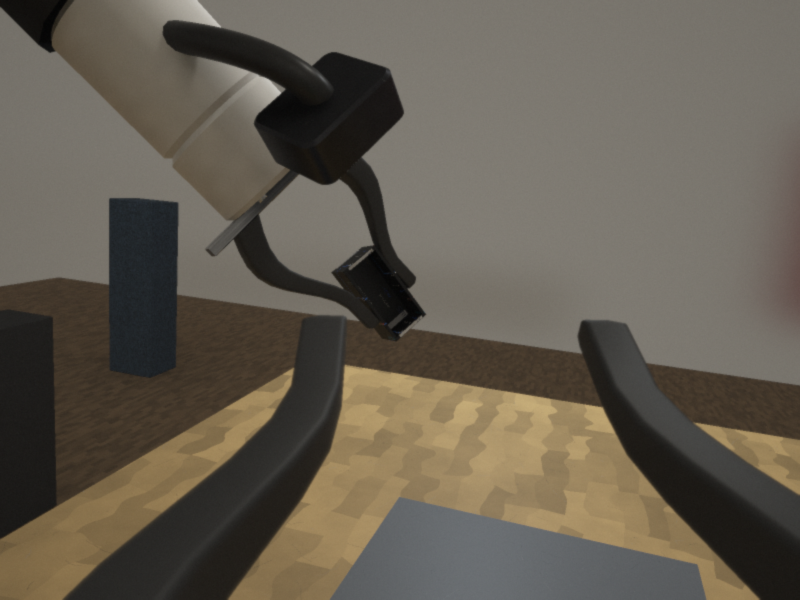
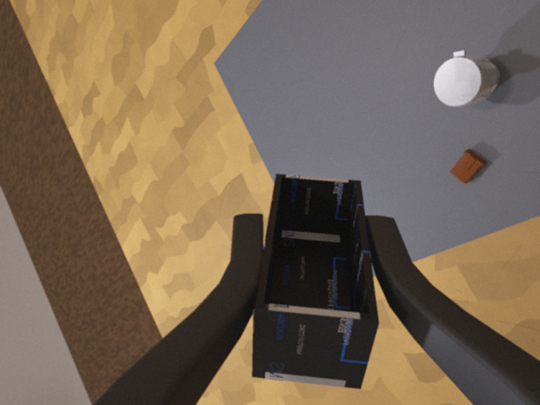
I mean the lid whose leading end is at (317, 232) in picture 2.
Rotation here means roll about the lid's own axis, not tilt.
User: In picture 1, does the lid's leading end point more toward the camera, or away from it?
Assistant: Toward

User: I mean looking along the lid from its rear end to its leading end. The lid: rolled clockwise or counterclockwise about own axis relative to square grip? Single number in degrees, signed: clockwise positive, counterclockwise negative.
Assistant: -7
